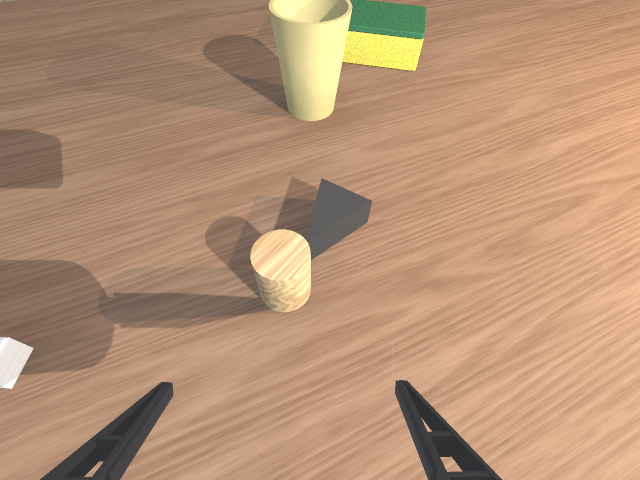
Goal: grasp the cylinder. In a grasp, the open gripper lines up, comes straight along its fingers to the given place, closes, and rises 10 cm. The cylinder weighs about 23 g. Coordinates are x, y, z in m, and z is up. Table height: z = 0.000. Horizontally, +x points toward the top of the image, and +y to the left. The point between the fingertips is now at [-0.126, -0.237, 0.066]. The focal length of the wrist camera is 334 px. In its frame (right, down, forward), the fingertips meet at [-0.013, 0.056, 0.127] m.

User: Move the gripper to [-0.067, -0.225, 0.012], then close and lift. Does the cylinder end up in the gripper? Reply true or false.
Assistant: false

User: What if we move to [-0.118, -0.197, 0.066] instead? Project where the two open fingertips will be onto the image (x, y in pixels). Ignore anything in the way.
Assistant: [76, 365] and [293, 364]

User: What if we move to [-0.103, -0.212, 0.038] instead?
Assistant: [154, 347] and [327, 346]
